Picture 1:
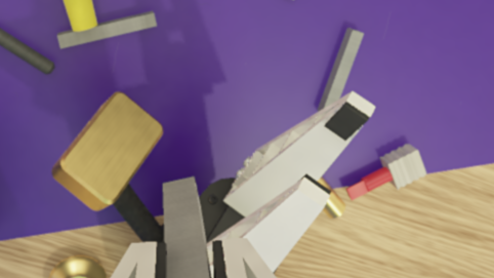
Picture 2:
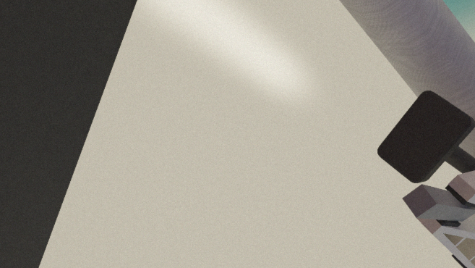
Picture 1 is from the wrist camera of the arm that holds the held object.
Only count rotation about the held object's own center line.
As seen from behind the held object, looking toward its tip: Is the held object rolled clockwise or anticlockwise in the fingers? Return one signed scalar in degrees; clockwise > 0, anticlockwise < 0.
-9
